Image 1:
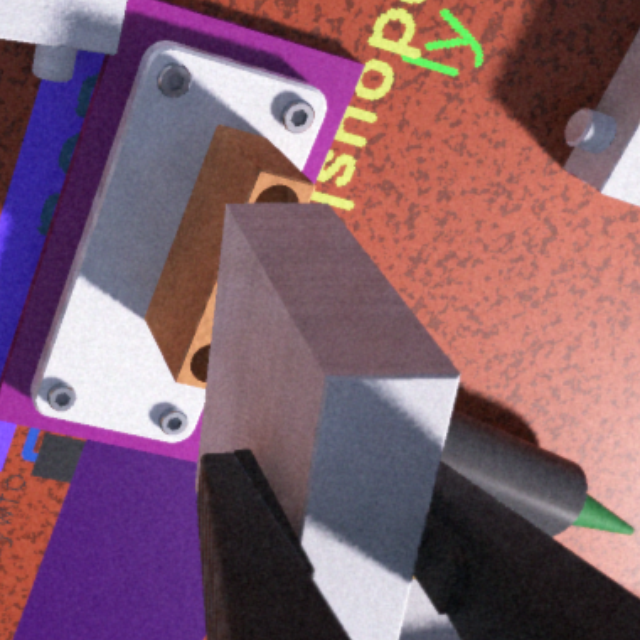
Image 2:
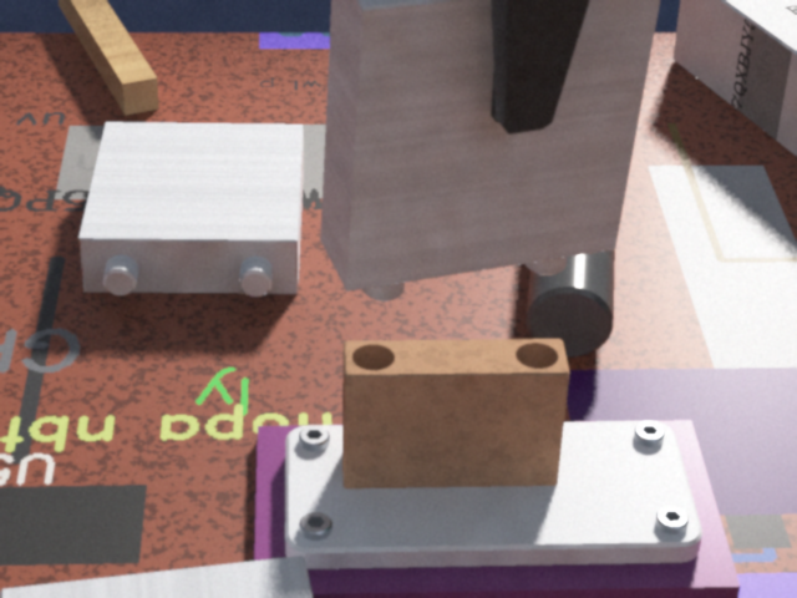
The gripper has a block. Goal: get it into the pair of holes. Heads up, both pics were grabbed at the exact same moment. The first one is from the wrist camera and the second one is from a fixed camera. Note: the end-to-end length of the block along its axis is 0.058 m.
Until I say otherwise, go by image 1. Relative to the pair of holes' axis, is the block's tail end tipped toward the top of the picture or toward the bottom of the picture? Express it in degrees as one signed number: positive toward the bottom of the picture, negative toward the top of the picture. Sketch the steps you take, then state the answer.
Tip at (246, 334)
50 mm back along its center line: (337, 518)
If it were straight, that would be at (360, 509)
The difference has a component of 8.2 px toward the bottom of the picture
At about 7.02 px/mm, that's 8.2 / 7.02 = 1.2 mm
Its tail end leans asin(1.2 / 50) = 1° that way, so its tip points toward the top of the picture
Answer: 1
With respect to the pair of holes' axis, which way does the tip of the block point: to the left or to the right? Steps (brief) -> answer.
Tip at (246, 334)
50 mm back along its center line: (337, 518)
If it were straight, that would be at (360, 509)
The difference has a component of 22.1 px to the left
At about 8.03 px/mm, that's 22.1 / 8.03 = 2.8 mm
Its tail end leans asin(2.8 / 50) = 3° that way, so its tip points to the right
Answer: Right
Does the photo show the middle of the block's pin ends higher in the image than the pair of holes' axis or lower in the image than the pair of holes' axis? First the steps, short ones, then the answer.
Tip at (246, 334), pair of holes at (242, 287)
Gap along the axis ≈ 21.3 mm
Pushed straight in, it lands at (212, 281)
Its miss has a component of 7.8 px toward the top of the picture
Scale that way ≈ 5.46 px/mm
Offset = 7.8 / 5.46 = 1.4 mm
Answer: Higher
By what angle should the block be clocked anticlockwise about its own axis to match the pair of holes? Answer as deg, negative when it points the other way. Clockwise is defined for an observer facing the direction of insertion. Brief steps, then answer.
Across its tip, its midline runs from (224, 334) to (268, 333)
Matched to the pair of holes, that would run from (226, 328) to (267, 339)
So it's rolled about 16° anticlockwise
Answer: -16
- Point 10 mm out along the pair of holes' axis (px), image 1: (259, 311)
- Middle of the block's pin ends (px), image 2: (464, 277)
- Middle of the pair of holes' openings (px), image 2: (455, 356)
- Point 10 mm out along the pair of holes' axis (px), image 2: (458, 311)
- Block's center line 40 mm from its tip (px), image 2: (488, 74)
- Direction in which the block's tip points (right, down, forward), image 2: [-0.07, 0.78, 0.62]
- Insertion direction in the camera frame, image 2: [-0.03, 0.81, 0.58]
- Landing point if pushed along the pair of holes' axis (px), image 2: (459, 375)
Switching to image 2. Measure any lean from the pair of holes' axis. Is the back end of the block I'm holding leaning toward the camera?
Yes.
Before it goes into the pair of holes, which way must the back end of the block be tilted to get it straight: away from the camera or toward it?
The back end must be tilted 2° away from the camera.
